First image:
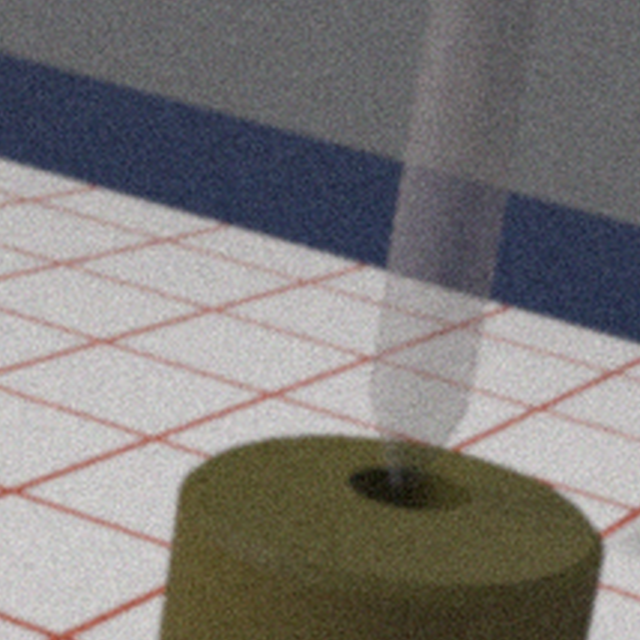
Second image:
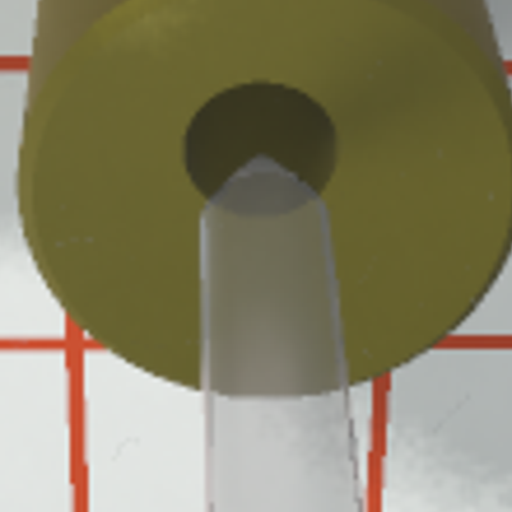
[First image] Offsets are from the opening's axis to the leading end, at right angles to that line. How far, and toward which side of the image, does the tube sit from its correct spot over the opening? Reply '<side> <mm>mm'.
left 0.7mm
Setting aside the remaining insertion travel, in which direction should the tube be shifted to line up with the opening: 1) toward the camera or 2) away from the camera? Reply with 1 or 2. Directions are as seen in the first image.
2
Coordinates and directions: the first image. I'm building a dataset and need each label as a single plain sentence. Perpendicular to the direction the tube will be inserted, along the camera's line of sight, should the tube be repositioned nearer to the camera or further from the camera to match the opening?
It should be repositioned further from the camera.
